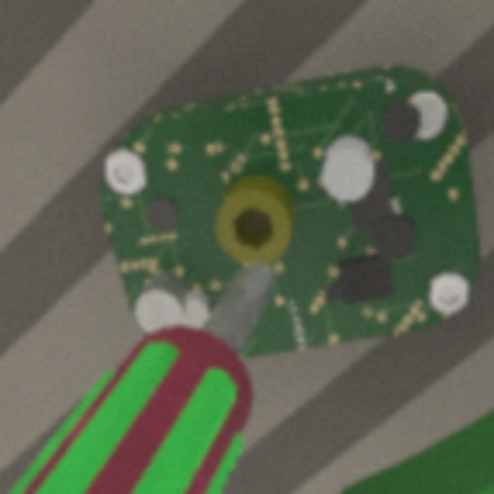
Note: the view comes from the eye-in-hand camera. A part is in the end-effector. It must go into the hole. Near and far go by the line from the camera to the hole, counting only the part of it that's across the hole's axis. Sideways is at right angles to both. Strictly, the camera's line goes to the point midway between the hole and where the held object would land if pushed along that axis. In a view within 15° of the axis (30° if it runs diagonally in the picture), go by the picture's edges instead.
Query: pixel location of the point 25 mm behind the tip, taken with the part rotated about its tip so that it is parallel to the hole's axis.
[236, 350]

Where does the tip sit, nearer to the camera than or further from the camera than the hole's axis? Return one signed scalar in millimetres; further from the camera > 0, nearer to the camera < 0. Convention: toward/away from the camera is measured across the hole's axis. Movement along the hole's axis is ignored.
2.4

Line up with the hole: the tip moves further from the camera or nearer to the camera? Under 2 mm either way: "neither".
nearer

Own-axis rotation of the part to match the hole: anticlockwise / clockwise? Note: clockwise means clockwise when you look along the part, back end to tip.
anticlockwise

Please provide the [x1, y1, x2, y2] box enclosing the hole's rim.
[233, 206, 273, 249]

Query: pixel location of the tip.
[257, 280]

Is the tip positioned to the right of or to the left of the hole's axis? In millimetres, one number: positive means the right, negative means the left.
2.7

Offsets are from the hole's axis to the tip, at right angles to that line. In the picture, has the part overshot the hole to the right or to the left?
It has overshot to the right.

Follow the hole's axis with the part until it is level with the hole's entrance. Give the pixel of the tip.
[266, 251]

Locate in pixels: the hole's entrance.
[253, 228]

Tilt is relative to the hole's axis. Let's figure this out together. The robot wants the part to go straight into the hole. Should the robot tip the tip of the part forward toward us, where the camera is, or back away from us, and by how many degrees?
Back away from us, 3.2 degrees.

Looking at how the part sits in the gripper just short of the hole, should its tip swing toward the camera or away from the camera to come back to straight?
Its tip should swing 3.2° away from the camera.
